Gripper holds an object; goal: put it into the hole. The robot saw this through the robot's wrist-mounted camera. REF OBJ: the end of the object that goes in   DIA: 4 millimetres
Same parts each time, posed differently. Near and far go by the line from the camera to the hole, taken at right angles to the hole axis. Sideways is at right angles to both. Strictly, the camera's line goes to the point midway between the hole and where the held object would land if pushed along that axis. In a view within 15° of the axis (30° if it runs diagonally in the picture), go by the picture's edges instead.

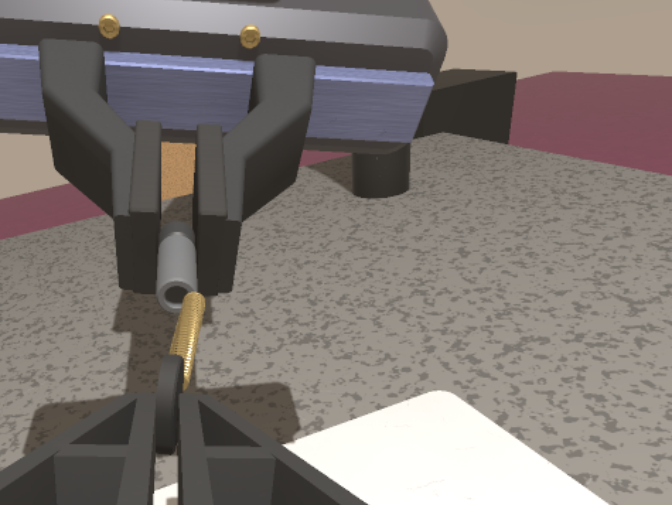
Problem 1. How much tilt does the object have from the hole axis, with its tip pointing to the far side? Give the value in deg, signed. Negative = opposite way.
1
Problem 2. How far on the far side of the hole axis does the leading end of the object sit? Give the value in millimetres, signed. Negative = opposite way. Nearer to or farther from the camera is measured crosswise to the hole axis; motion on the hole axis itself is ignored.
-1.2
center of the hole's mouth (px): (176,297)
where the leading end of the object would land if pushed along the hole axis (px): (194,291)

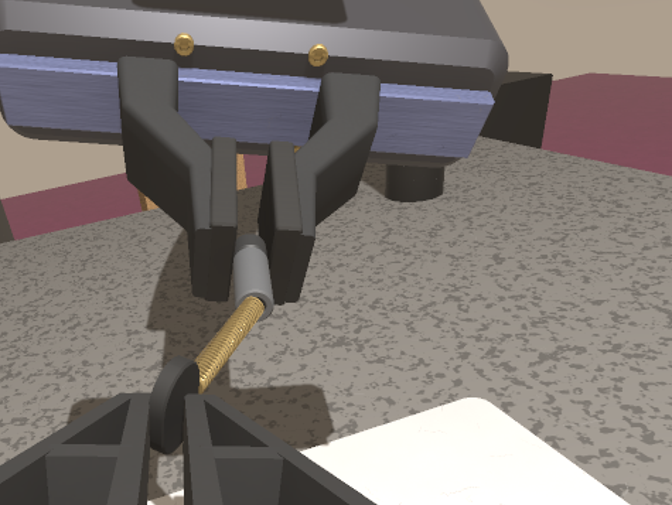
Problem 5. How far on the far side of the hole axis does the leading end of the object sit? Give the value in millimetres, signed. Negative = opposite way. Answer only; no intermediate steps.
-7.2
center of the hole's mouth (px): (254,307)
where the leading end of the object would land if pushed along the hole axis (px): (250,274)

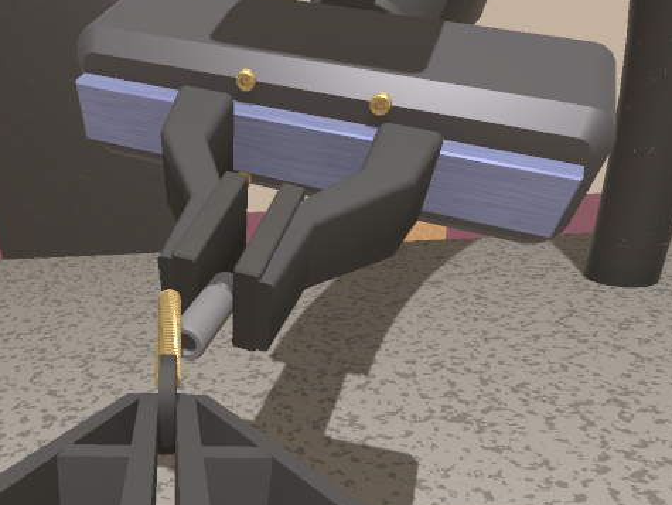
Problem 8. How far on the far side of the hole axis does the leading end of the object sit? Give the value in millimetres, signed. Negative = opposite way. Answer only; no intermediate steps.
-6.6
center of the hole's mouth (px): (184,344)
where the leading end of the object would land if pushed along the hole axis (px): (171,296)
